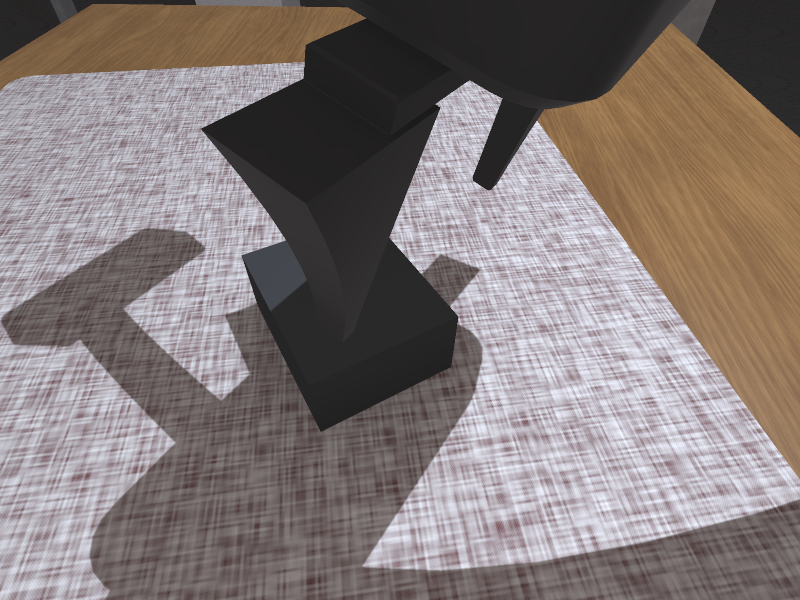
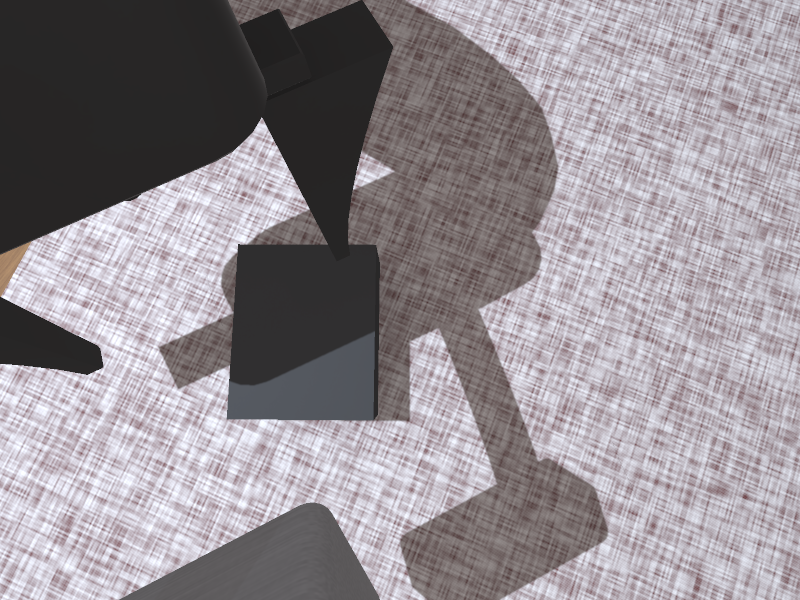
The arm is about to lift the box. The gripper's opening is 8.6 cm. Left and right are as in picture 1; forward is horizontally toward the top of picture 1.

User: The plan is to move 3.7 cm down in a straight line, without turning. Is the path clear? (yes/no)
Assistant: no
